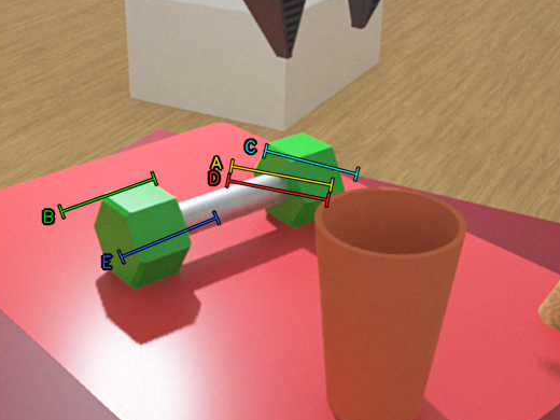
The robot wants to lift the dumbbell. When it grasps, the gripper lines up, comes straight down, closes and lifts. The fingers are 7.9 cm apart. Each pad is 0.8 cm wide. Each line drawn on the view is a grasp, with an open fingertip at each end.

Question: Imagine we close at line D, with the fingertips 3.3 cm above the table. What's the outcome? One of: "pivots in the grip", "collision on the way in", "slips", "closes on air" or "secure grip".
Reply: slips
